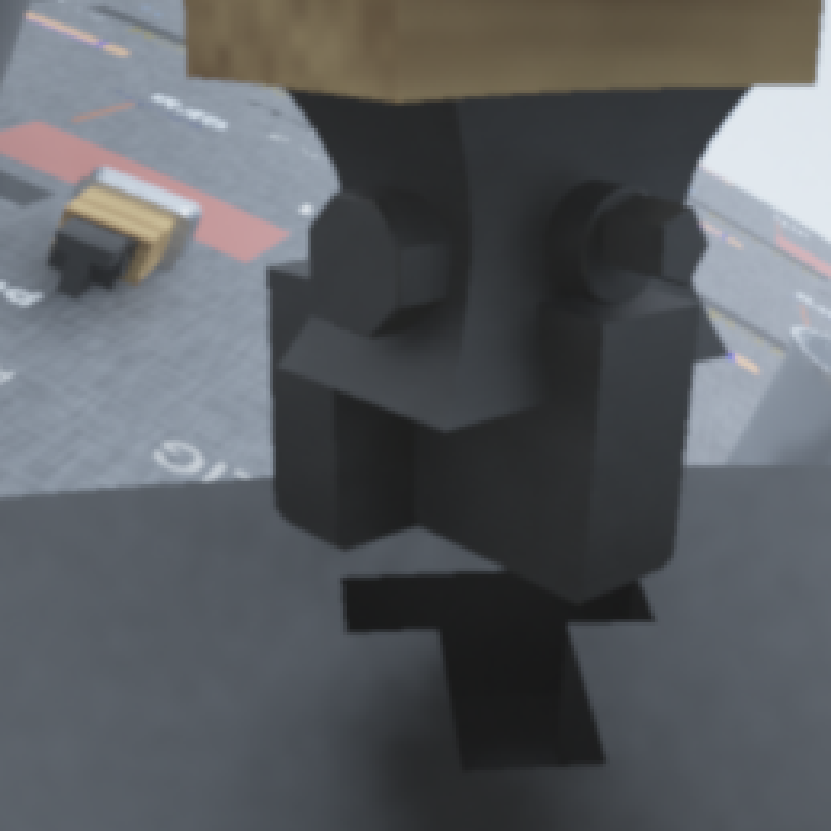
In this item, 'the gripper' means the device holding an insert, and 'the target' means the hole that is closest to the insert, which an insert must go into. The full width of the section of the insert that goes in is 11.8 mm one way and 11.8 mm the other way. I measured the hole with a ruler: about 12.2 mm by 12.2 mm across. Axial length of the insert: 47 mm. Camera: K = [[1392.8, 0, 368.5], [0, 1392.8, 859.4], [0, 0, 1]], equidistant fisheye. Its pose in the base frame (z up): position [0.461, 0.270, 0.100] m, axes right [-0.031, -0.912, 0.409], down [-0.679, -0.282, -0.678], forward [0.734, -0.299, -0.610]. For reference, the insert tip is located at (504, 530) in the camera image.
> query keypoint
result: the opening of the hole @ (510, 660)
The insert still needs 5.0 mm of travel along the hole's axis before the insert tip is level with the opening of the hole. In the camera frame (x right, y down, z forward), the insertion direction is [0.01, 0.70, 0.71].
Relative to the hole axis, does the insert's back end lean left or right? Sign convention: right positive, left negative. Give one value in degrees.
0
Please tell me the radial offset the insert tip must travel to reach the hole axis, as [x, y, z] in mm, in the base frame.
[-1.2, -0.3, 0.1]
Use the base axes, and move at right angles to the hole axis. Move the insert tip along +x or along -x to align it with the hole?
-x
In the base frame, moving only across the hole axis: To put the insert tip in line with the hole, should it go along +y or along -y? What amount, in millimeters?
0.3 mm -y
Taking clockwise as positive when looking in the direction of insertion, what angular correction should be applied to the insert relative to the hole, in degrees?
36°
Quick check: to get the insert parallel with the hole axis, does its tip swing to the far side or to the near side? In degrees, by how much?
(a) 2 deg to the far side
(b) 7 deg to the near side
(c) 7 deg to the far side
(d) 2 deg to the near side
c
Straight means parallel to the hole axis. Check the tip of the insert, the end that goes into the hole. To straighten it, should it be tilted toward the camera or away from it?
Away from it
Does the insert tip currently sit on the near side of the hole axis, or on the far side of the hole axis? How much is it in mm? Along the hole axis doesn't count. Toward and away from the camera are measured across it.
1.2 mm to the far side
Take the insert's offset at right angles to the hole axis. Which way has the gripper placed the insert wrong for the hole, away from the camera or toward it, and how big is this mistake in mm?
Away from the camera, 1.2 mm.
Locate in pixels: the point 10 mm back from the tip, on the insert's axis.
(517, 262)
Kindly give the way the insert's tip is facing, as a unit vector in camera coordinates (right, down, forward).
[0.00, 0.79, 0.62]
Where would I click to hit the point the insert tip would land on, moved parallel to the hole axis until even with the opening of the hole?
(498, 640)
